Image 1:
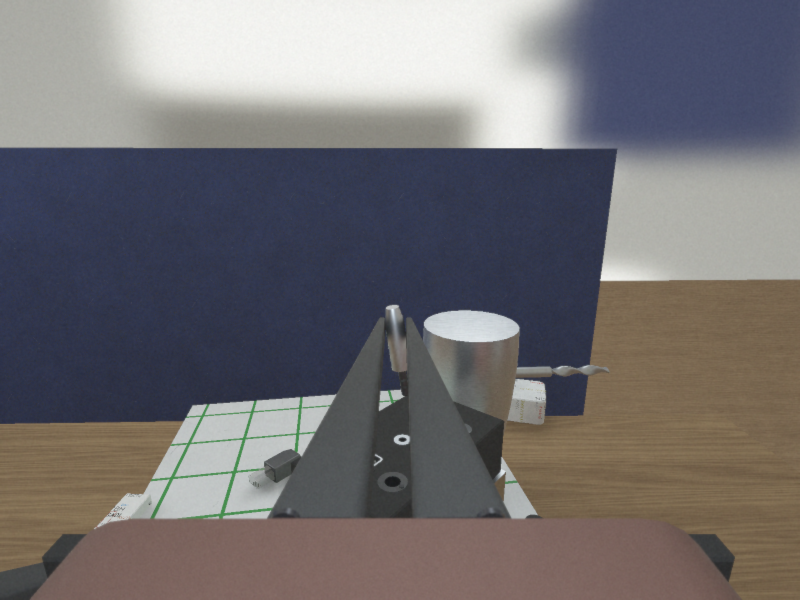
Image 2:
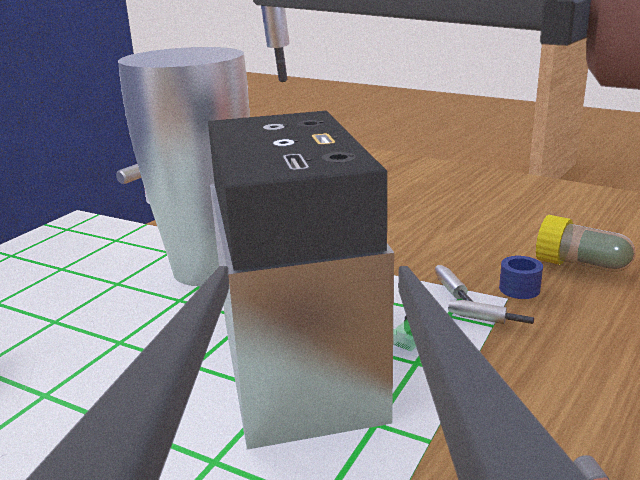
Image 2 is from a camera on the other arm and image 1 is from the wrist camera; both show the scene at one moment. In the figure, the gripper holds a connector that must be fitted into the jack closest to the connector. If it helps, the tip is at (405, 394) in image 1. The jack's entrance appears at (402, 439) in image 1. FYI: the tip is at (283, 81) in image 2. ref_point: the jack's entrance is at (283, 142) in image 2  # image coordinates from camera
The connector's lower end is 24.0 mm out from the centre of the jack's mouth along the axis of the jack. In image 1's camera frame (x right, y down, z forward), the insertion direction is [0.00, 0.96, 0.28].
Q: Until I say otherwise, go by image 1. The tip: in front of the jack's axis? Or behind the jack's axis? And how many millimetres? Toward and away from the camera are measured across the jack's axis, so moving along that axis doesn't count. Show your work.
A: Image 1: tip at (405, 394), jack at (402, 439)
Image 2: tip at (283, 81), jack at (283, 142)
Let g be the gap along the axis, d the offset away from image 1's camera, and s the offset to the right in image 1
s ≈ 1.4 mm
In image 1 it looks 19.8 mm out along the axis: 0.83 g + 0.55 d = 19.8
In image 2 it looks 1.2 mm across the axis (right is positive): -0.74 d + 0.67 s = 1.2
Solving: g = 24.1 mm, d = -0.4 mm
Final answer: in front, 0.4 mm
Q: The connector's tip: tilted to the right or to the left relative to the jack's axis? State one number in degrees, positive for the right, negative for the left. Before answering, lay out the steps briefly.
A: Tip at (405, 394)
30 mm back along its center line: (396, 334)
If it were straight, that would be at (405, 333)
The difference has a component of 9.4 px to the left
At about 2.26 px/mm, that's 9.4 / 2.26 = 4.2 mm
Its top leans asin(4.2 / 30) = 8° that way, so its tip points to the right
Final answer: 8
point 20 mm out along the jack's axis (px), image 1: (402, 402)
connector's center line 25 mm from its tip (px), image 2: (274, 14)
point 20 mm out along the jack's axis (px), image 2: (280, 92)
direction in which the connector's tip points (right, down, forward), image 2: [0.11, 0.85, 0.52]
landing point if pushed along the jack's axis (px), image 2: (286, 141)
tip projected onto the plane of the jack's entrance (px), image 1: (405, 440)
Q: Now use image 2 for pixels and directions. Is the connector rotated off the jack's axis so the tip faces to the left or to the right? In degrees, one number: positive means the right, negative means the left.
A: 4
